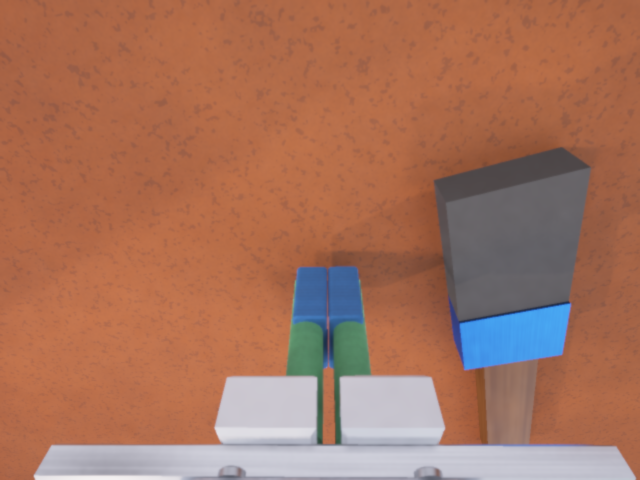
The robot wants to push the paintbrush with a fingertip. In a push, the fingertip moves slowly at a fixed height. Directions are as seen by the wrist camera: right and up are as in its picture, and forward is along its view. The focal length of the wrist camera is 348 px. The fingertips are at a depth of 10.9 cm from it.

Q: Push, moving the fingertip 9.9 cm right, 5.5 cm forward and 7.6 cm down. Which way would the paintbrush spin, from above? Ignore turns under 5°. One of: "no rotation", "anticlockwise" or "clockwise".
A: anticlockwise

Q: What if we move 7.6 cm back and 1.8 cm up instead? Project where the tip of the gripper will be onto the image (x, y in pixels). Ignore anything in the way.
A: (345, 220)

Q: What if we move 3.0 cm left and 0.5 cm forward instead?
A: (234, 290)

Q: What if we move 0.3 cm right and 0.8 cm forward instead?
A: (336, 289)
